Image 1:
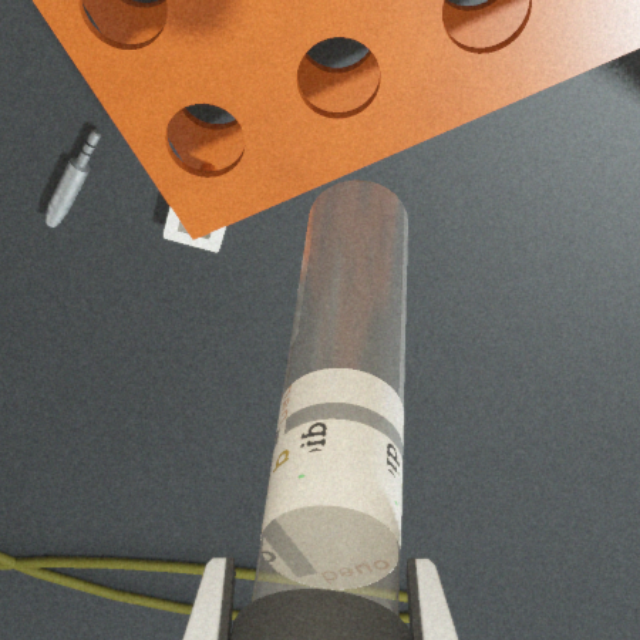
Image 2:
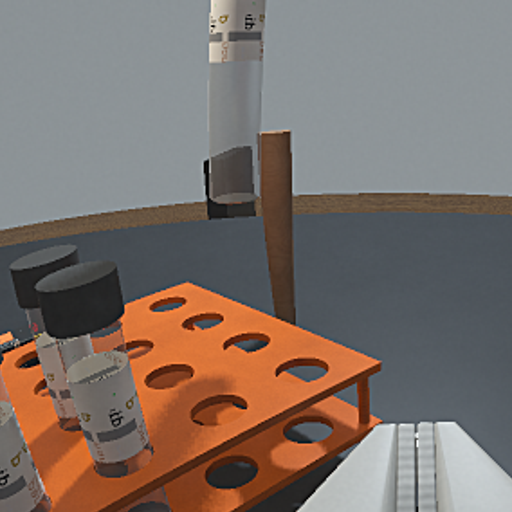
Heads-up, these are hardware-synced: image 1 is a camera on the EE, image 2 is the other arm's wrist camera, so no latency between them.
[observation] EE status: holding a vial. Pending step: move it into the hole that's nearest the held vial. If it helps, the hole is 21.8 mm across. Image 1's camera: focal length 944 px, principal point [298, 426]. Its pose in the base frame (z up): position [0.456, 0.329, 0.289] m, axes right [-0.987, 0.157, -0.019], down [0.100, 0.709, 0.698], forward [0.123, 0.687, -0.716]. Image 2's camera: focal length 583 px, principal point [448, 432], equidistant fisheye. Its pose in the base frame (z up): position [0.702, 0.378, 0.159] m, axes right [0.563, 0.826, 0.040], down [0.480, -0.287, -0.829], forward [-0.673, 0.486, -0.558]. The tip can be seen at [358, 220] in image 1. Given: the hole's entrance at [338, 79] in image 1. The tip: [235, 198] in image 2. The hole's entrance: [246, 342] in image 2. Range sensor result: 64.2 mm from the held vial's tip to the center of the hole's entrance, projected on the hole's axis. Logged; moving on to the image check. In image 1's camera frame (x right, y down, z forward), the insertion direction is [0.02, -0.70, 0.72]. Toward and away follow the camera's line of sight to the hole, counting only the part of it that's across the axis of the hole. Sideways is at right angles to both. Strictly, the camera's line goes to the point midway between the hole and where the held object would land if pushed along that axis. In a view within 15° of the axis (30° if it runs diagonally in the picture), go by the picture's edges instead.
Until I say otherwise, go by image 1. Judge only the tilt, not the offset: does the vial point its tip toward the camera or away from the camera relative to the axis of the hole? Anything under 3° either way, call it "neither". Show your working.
Tip at [358, 220]
50 mm back along its center line: [344, 384]
If it were straight, that would be at [366, 377]
The difference has a component of 7.6 px away from the camera
At about 4.3 px/mm, that's 7.6 / 4.3 = 1.8 mm
Its back end leans asin(1.8 / 50) = 2° that way, so its tip points toward the camera
Answer: neither

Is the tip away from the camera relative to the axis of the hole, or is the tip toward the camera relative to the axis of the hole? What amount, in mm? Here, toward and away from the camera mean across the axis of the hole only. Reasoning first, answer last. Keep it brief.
Image 1: tip at [358, 220], hole at [338, 79]
Image 2: tip at [235, 198], hole at [246, 342]
Let g be the gap along the axis, d the offset away from image 1's camera, and s the offset to the right in image 1
s ≈ 3.4 mm
In image 1 it looks 28.3 mm out along the axis: 0.41 g + 0.91 d - 0.01 s = 28.3
In image 2 it looks 60.2 mm out along the axis: 0.91 g + 0.06 d + 0.4 s = 60.2
Solving: g = 64.5 mm, d = 2.1 mm
Answer: away, 2.1 mm

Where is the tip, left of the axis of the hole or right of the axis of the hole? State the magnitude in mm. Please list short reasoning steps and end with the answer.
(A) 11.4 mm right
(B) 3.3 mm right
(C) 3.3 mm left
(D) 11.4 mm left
Tip at [358, 220], hole at [338, 79]
Gap along the axis ≈ 64.2 mm
Pushed straight in, it lands at [351, 87]
Its miss has a component of 12.9 px right
Scale that way ≈ 3.86 px/mm
Offset = 12.9 / 3.86 = 3.3 mm
Answer: B

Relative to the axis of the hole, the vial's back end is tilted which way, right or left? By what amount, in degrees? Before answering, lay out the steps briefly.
Tip at [358, 220]
50 mm back along its center line: [344, 384]
If it were straight, that would be at [366, 377]
The difference has a component of 22.2 px left
At about 5.75 px/mm, that's 22.2 / 5.75 = 3.9 mm
Its back end leans asin(3.9 / 50) = 4° that way, so its tip points right
Answer: left, 4°

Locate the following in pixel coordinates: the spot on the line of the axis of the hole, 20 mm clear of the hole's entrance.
[339, 114]

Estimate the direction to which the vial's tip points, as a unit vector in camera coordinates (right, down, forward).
[0.09, -0.72, 0.68]

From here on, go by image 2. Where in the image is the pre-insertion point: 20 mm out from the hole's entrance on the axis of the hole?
[241, 300]

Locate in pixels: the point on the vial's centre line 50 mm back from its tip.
[235, 78]

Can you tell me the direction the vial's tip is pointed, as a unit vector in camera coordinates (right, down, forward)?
[-0.11, 0.80, 0.60]

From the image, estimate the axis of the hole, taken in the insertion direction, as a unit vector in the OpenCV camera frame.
[-0.04, 0.83, 0.56]

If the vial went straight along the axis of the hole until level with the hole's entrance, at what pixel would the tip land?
[250, 338]
